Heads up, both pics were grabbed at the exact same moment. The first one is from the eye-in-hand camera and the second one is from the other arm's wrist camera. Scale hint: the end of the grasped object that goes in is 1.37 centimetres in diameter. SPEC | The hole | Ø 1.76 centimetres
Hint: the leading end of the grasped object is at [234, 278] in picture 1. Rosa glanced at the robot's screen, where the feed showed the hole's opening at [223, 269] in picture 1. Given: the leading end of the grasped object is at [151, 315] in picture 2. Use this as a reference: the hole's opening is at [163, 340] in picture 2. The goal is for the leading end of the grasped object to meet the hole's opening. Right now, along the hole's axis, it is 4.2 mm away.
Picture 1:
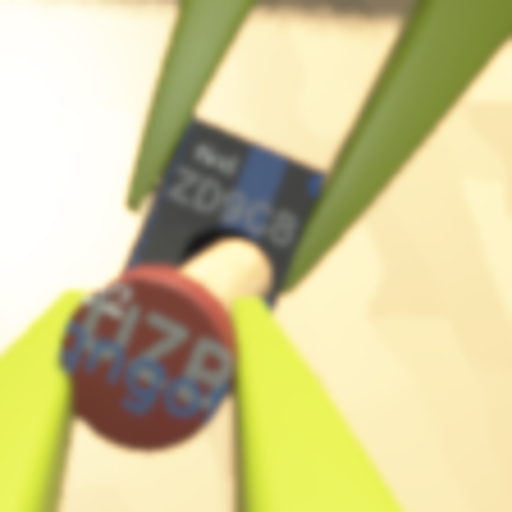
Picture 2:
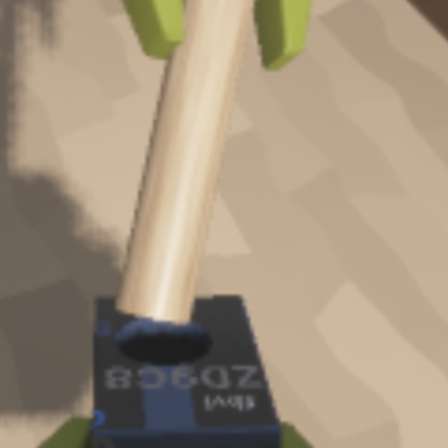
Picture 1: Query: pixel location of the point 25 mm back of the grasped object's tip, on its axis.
[213, 297]
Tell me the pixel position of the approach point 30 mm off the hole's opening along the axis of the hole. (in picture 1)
[256, 238]
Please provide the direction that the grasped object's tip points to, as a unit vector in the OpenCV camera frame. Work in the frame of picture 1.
[0.19, 0.04, 0.98]
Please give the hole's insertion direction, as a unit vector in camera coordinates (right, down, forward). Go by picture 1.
[-0.16, 0.34, 0.93]
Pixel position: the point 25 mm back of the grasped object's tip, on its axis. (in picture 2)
[179, 180]
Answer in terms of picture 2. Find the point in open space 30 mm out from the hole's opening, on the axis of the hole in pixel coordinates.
[168, 185]
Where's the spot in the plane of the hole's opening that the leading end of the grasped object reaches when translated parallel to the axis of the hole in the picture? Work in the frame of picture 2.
[151, 335]
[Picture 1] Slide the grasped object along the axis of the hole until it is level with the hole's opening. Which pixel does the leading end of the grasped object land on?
[230, 281]
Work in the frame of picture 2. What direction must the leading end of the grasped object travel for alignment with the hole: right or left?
right
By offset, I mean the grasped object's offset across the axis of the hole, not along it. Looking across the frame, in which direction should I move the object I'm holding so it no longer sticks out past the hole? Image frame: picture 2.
To the right.
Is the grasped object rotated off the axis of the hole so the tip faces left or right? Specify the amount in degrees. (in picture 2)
10 deg left
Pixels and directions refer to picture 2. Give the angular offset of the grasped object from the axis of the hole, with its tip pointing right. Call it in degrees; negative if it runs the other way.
-10
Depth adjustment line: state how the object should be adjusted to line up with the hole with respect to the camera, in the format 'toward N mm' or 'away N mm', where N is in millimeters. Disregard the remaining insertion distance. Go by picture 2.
toward 1.6 mm
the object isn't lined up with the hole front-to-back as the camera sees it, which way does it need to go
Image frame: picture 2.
forward, toward the camera
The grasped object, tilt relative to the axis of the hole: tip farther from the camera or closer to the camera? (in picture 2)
closer
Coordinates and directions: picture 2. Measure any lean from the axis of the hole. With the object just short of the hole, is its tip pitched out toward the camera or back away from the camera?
Out toward the camera
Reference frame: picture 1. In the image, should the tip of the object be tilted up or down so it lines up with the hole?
down
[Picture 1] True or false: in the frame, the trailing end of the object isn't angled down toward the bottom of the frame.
False
